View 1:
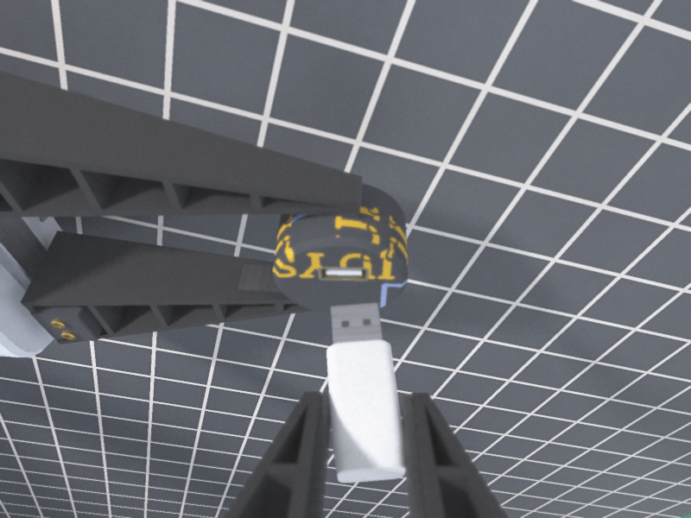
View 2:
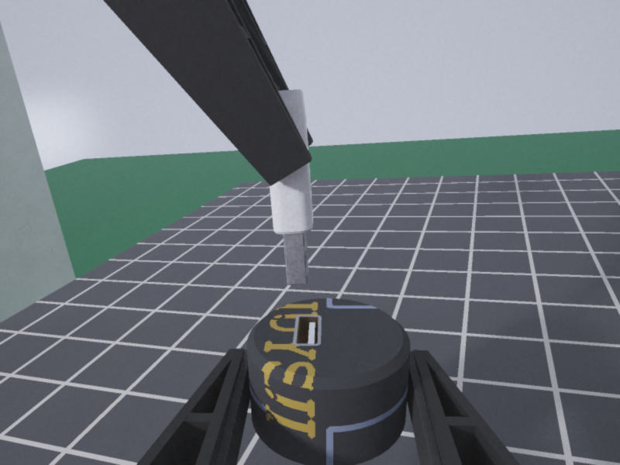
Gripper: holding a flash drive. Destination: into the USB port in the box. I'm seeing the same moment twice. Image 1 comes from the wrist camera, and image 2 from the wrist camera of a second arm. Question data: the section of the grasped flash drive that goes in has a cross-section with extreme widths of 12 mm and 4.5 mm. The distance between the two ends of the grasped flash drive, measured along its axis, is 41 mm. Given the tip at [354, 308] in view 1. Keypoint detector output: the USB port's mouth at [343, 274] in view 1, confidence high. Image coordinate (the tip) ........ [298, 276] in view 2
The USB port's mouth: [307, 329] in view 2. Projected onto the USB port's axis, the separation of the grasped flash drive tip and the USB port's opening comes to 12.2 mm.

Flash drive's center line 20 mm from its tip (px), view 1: [361, 380]
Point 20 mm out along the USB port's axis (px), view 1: [340, 339]
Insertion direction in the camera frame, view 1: [0.03, -0.81, 0.59]
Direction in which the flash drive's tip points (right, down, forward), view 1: [-0.07, -0.77, 0.64]
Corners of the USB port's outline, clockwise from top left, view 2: [299, 316], [318, 316], [317, 344], [296, 343]
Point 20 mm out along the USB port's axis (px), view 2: [306, 250]
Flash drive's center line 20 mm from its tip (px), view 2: [291, 191]
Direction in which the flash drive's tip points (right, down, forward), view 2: [0.07, 0.97, 0.23]
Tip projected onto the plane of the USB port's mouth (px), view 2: [299, 322]
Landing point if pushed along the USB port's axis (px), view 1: [355, 269]

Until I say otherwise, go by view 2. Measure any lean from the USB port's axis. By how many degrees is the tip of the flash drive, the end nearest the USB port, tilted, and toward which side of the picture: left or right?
3° to the right

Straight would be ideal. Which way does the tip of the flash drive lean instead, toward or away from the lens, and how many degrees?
Toward the lens, 6°

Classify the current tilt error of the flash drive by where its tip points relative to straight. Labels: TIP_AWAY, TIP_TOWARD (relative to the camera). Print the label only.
TIP_TOWARD

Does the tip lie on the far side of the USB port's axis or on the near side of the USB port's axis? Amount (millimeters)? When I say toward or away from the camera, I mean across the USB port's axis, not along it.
3.3 mm to the far side

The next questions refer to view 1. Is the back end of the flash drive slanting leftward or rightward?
It slants rightward.

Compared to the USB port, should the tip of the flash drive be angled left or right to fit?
Right.
